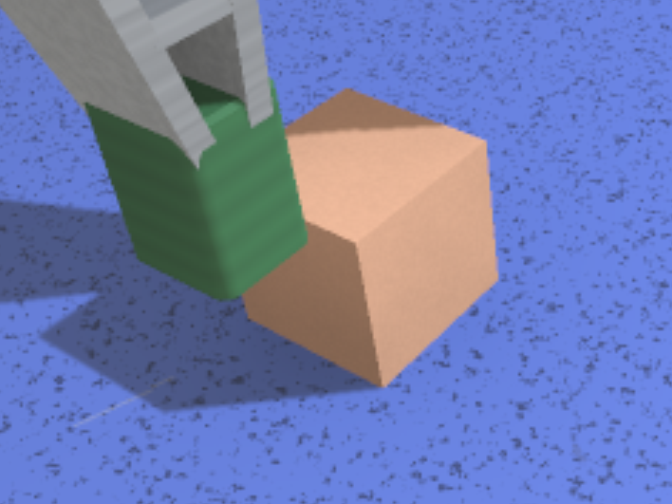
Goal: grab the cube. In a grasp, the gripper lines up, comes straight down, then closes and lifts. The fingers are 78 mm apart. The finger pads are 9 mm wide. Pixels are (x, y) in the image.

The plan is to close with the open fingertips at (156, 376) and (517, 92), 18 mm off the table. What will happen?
It's held firmly, and lifts cleanly.
